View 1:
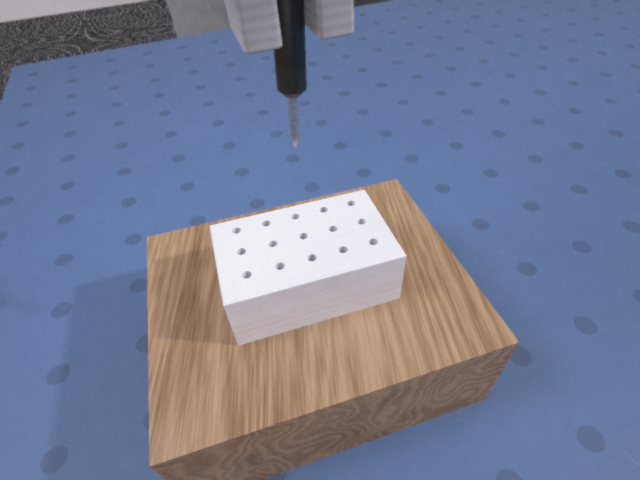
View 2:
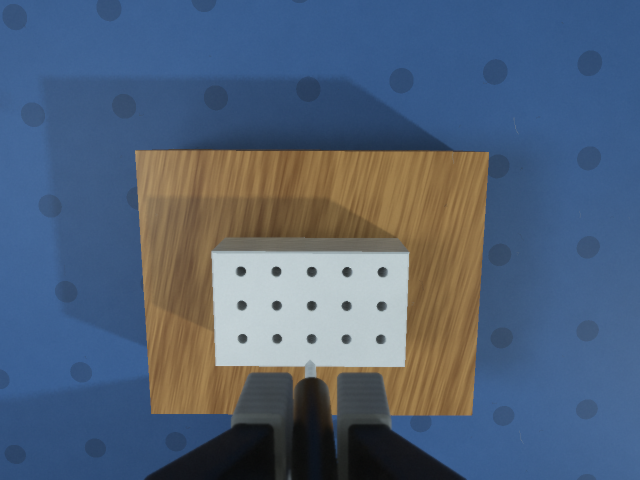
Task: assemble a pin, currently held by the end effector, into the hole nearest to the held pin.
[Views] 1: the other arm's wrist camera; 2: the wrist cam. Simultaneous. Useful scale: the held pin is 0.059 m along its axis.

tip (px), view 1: (295, 146)
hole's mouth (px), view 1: (303, 235)
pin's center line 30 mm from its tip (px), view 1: (289, 45)
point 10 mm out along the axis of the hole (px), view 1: (300, 216)
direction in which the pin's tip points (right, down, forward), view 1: [0.00, 0.70, 0.72]
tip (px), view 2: (309, 360)
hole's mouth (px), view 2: (311, 306)
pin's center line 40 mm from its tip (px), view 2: (313, 446)
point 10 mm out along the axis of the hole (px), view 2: (311, 315)
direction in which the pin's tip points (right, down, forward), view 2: [-0.04, -0.19, 0.98]
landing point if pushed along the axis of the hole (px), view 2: (312, 311)
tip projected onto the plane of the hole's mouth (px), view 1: (305, 238)
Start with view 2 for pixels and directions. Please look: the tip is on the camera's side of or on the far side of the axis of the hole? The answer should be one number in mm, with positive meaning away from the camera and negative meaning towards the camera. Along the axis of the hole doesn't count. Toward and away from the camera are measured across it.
2.0
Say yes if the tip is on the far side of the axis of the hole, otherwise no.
yes
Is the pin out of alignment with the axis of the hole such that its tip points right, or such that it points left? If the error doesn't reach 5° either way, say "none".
none
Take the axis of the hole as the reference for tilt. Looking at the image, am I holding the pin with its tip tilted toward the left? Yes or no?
Yes
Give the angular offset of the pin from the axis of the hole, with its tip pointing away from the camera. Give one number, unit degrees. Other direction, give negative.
0
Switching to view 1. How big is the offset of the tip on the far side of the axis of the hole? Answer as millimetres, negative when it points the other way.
-1.9
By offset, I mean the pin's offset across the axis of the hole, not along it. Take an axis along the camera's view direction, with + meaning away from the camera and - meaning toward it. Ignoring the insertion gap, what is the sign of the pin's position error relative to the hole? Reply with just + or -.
-
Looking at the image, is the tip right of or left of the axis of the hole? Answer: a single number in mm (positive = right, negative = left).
0.7
